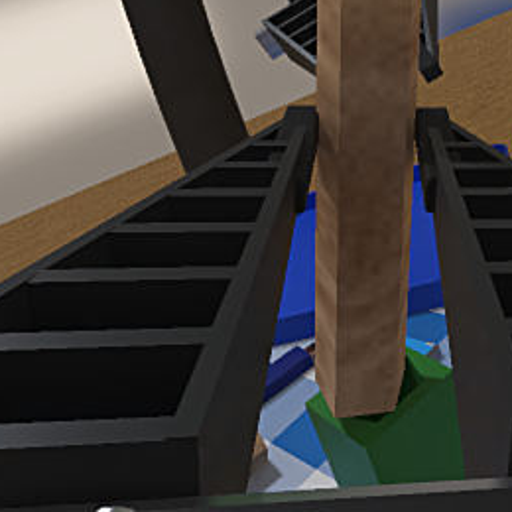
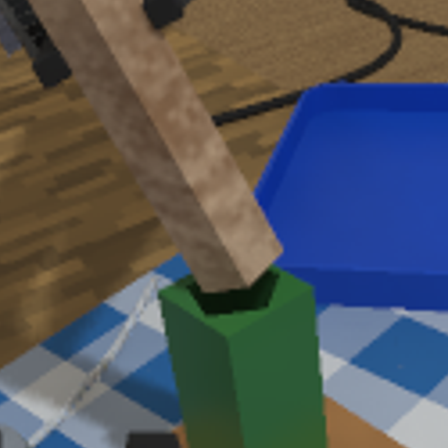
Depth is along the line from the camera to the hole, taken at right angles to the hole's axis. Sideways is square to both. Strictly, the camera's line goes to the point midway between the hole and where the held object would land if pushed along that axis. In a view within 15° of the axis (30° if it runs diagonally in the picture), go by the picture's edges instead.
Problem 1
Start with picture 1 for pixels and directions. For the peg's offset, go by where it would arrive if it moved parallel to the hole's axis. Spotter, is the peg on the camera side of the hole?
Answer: Yes
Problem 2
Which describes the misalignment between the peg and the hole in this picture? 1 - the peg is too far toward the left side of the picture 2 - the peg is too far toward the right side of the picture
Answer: 1
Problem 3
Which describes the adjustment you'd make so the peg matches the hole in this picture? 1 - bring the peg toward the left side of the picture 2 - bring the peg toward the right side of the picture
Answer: 2
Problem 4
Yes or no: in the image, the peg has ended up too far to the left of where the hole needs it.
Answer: Yes
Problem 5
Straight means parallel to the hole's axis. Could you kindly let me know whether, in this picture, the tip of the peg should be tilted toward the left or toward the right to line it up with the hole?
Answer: The tip should be tilted toward the right.
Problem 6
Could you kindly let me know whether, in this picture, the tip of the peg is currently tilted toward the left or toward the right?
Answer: The tip is tilted toward the left.
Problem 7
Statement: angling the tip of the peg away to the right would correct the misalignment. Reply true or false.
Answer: true
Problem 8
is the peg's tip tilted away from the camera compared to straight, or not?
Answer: yes
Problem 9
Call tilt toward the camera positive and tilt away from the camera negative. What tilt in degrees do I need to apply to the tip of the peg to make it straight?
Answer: +10°
